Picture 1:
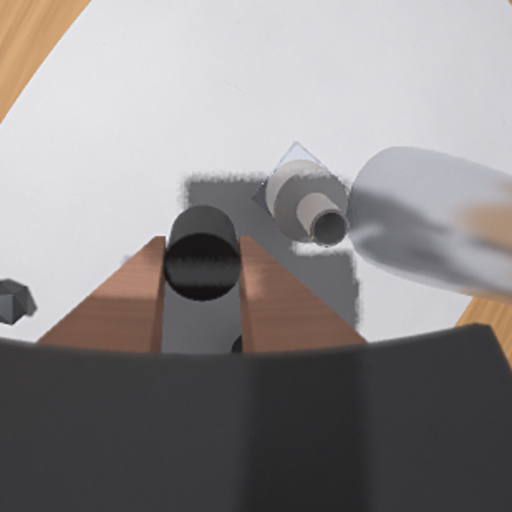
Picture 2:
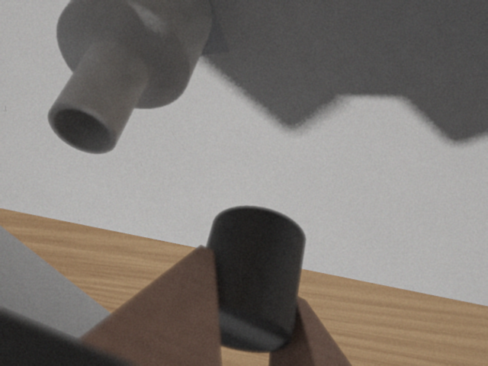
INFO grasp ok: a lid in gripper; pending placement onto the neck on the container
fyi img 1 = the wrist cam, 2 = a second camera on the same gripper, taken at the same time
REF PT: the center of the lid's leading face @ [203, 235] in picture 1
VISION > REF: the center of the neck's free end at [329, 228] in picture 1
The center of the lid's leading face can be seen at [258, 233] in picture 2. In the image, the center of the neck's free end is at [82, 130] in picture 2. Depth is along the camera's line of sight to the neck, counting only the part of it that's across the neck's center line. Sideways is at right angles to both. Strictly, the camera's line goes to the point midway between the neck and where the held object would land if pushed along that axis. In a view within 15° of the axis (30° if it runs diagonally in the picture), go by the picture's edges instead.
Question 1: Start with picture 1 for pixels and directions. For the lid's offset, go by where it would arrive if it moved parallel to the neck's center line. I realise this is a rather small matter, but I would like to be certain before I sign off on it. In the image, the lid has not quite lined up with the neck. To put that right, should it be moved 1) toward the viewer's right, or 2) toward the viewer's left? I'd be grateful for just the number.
1

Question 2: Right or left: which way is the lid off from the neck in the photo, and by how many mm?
Left, 36.8 mm

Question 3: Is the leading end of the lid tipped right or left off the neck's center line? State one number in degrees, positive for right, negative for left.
1
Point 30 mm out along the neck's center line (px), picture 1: [366, 272]
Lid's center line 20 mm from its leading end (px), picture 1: [201, 266]
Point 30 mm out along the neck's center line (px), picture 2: [1, 273]
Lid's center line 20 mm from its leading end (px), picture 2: [239, 324]
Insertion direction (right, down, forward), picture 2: [0.21, -0.77, 0.60]
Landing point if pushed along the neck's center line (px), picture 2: [260, 227]
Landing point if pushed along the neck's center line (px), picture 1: [203, 234]
